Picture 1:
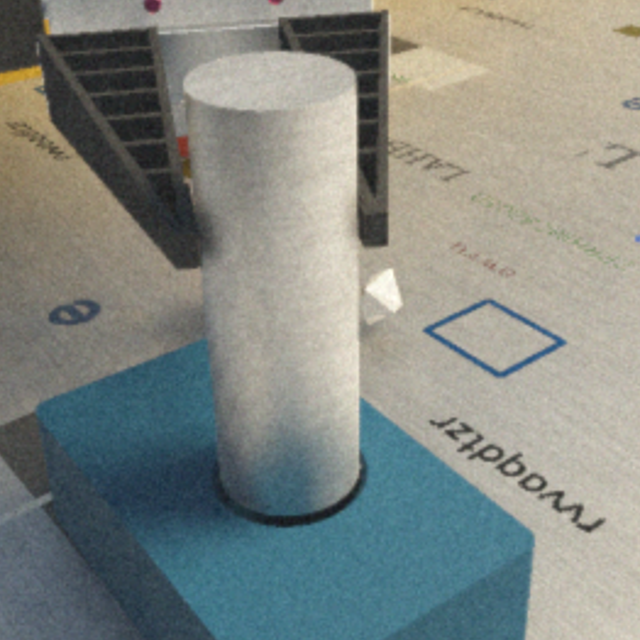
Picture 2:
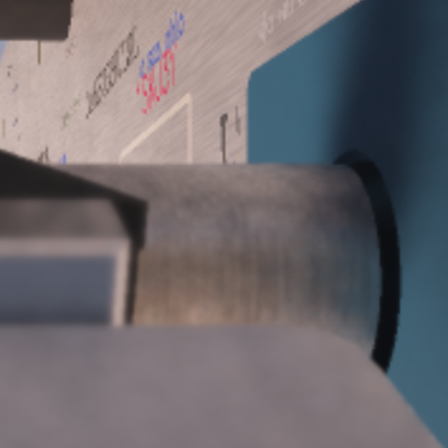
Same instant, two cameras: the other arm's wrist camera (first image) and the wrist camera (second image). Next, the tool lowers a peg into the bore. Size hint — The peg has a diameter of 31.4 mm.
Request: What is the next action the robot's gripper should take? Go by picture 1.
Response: It's lined up and straight, so push it straight in.
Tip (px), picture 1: (290, 467)
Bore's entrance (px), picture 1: (290, 472)
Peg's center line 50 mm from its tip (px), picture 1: (280, 275)
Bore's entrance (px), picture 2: (349, 279)
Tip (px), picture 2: (337, 279)
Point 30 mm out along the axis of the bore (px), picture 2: (128, 277)
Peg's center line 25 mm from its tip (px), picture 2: (153, 277)
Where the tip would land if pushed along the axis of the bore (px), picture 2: (348, 279)
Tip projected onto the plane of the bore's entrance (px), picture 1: (290, 472)
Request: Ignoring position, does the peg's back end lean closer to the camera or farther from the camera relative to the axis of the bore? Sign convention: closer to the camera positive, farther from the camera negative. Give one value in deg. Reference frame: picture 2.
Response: 0
